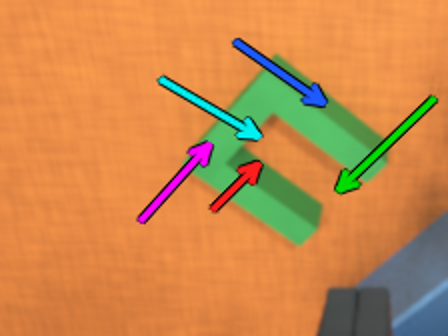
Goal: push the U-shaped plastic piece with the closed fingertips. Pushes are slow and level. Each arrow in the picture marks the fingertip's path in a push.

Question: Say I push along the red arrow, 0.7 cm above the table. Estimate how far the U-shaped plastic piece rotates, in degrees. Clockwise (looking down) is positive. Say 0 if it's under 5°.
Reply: 0
